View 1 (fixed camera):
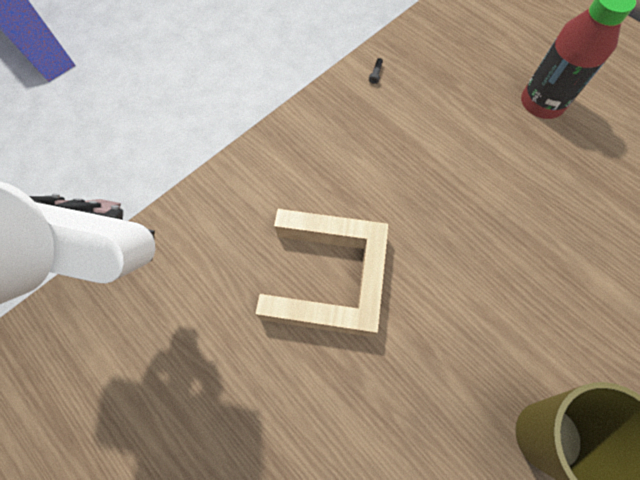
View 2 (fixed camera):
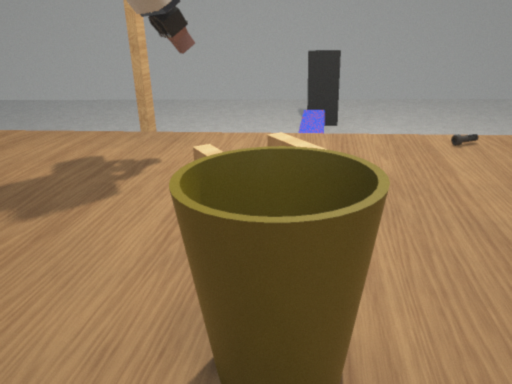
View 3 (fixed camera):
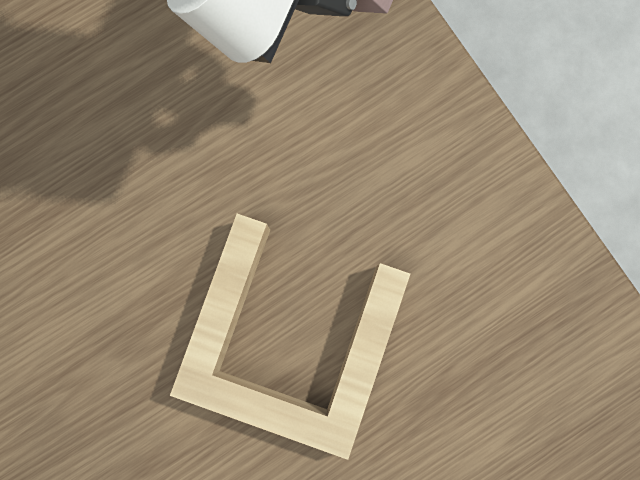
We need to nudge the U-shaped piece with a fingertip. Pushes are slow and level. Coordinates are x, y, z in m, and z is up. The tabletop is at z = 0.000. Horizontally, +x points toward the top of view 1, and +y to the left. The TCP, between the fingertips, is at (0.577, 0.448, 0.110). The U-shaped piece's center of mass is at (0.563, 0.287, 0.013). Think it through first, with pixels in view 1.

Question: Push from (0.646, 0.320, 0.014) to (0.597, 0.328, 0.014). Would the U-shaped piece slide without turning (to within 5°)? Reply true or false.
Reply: Center of mass: (335, 273)
Path: (301, 191) to (291, 238)
Looking along the push, its line passes 0.045 m right of the center of mass.
Pushing on the right turns it counterclockwise.
Answer: false
